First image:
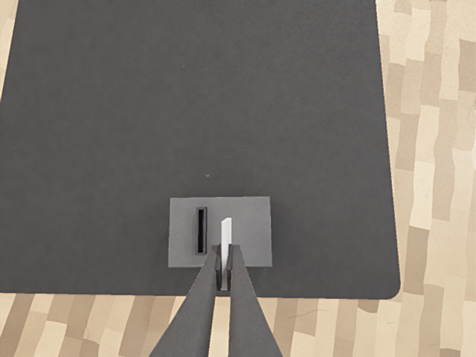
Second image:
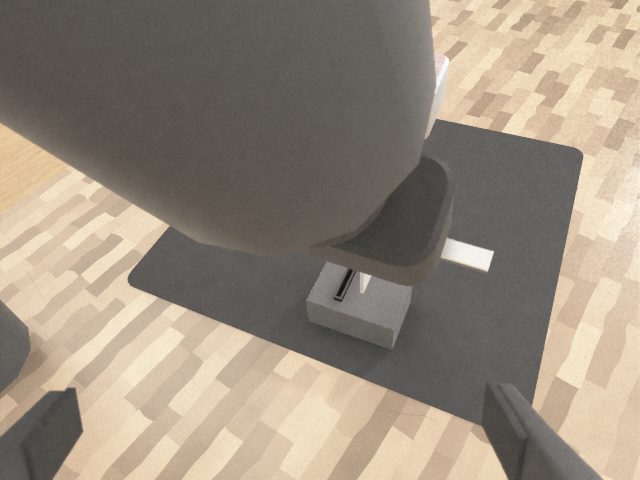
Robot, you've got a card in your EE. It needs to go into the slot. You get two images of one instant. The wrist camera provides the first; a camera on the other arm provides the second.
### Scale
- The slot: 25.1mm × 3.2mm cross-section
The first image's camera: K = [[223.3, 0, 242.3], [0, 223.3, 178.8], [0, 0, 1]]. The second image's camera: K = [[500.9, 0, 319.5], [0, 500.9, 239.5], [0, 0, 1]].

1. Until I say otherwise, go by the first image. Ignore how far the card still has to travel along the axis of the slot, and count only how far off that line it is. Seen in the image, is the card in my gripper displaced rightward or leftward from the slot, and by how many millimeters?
Rightward, 18.4 mm
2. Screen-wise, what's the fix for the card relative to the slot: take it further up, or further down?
Take it further up on the screen.
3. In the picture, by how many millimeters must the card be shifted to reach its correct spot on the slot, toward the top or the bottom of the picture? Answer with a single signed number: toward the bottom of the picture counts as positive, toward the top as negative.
-4.0 mm
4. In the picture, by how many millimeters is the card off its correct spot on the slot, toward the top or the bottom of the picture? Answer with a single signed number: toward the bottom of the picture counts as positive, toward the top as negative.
+4.0 mm
